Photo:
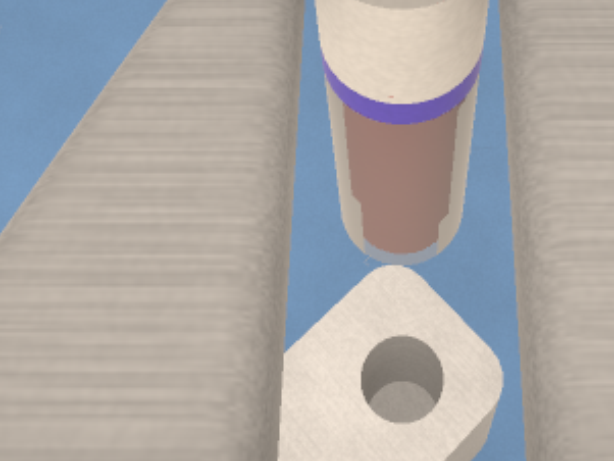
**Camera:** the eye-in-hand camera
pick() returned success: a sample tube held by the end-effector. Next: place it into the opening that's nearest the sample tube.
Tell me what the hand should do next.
It's lined up and straight, so guide it straight in.
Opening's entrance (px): [402, 378]
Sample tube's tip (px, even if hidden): [401, 207]
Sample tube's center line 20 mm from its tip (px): [401, 139]
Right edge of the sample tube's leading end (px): [456, 207]
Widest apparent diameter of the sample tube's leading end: 109 px
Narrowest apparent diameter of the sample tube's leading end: 104 px
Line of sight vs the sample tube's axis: 21°
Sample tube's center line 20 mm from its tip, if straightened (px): [401, 139]
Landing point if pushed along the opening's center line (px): [402, 380]
